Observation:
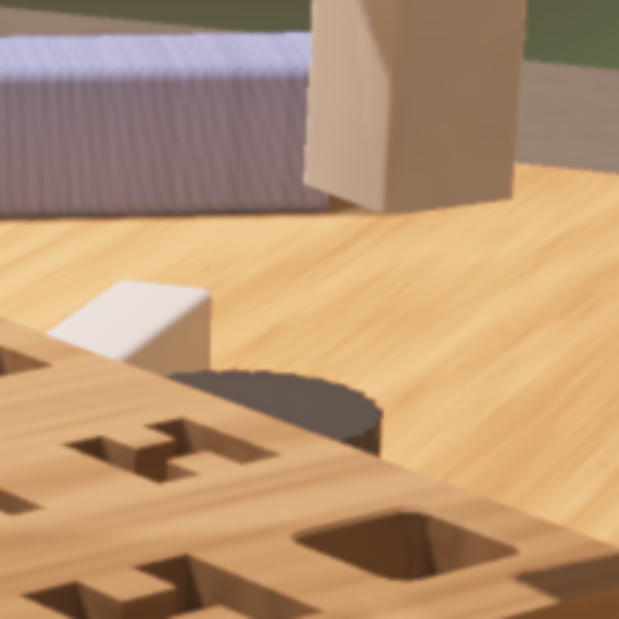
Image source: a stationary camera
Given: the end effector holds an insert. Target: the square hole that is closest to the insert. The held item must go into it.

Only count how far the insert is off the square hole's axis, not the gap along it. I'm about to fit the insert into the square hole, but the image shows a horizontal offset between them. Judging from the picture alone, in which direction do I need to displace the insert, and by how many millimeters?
Right, 1.5 mm.
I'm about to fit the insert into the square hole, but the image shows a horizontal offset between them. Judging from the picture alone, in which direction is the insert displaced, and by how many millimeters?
Left, 1.5 mm.
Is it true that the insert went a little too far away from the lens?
Yes
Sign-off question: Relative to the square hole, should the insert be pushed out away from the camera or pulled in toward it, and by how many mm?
In toward the camera, 1.5 mm
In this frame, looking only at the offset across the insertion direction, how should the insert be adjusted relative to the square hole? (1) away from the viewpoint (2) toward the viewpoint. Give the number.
2
